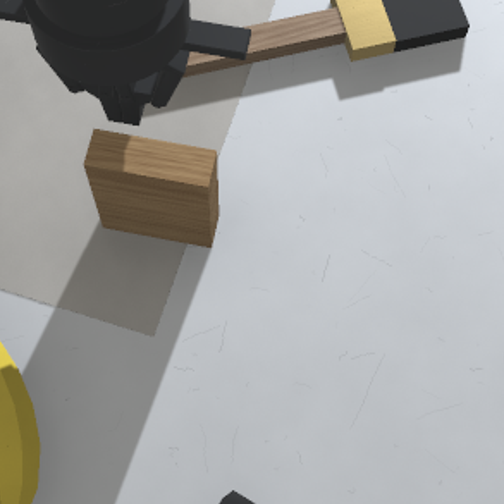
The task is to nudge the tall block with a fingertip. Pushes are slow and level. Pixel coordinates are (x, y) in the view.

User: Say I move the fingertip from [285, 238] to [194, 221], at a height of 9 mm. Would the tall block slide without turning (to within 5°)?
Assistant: Yes
